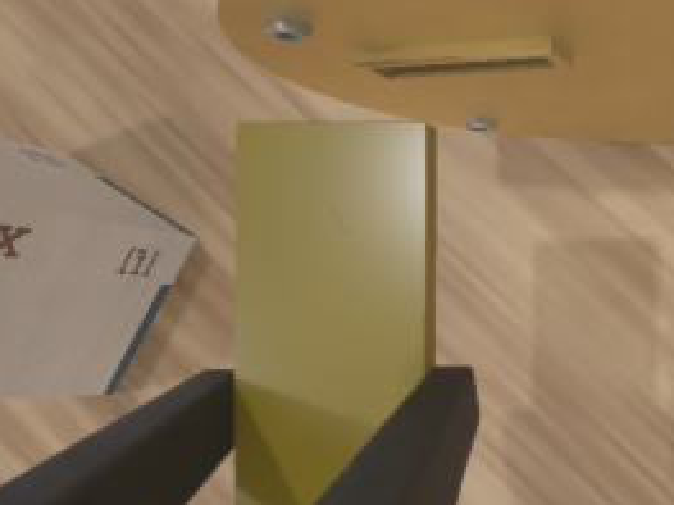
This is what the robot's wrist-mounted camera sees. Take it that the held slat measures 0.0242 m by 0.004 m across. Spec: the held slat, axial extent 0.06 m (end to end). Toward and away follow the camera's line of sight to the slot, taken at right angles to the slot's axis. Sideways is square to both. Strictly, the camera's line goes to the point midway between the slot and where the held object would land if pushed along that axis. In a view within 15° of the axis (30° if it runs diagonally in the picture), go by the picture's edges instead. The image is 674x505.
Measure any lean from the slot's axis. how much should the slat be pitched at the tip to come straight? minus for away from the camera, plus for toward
-2.4°
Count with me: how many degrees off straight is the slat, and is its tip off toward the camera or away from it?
2.4 degrees, toward the camera.
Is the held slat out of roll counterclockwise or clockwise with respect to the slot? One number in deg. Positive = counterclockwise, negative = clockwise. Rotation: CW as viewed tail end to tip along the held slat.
-9.4
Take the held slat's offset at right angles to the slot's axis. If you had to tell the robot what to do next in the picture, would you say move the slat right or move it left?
I'd say move it right.
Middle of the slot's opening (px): (464,68)
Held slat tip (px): (338,124)
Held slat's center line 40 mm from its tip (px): (336,433)
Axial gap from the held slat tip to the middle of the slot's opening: 8.7 mm
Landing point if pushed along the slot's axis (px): (338,58)
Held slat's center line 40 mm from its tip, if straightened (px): (335,434)
